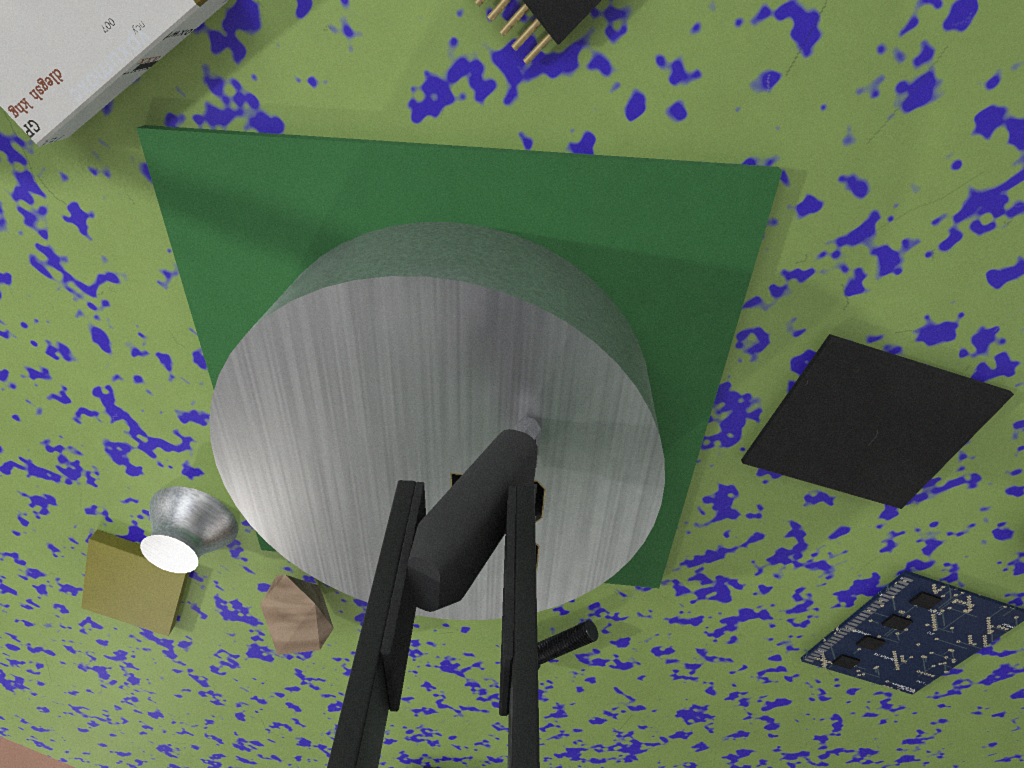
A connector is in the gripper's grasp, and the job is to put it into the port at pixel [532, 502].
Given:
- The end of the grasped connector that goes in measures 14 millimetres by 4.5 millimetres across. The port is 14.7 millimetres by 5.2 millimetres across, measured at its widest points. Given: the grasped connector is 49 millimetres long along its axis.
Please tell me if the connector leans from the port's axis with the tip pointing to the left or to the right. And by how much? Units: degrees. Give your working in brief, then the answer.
Tip at (530, 445)
30 mm back along its center line: (475, 517)
If it were straight, that would be at (521, 549)
The difference has a component of 48.1 px to the left
At about 5.39 px/mm, that's 48.1 / 5.39 = 8.9 mm
Its back end leans asin(8.9 / 30) = 17° that way, so its tip points to the right
So: Right, 17°
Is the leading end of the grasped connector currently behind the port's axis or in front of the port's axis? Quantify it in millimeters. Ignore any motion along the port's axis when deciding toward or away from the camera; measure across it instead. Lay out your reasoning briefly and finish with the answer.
Tip at (530, 445), port at (532, 502)
Gap along the axis ≈ 2.0 mm
Pushed straight in, it lands at (530, 439)
Its miss has a component of 62.5 px toward the viewer
Scale that way ≈ 3.08 px/mm
Offset = 62.5 / 3.08 = 20.3 mm
So: In front, 20.3 mm
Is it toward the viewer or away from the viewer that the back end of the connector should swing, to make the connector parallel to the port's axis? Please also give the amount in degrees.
Away, 11°
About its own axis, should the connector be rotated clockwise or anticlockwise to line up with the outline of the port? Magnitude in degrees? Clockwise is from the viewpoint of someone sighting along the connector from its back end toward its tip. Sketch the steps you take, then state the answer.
Across its tip, its midline runs from (521, 442) to (539, 447)
Matched to the port, that would run from (521, 442) to (539, 447)
So it's rolled about 0°
So: 0°
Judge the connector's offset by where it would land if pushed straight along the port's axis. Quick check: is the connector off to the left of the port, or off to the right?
It's off to the left.
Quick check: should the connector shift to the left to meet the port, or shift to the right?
It should shift to the right.
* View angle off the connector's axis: 34°
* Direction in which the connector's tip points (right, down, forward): [0.37, -0.35, 0.86]
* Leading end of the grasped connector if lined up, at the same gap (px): (532, 508)
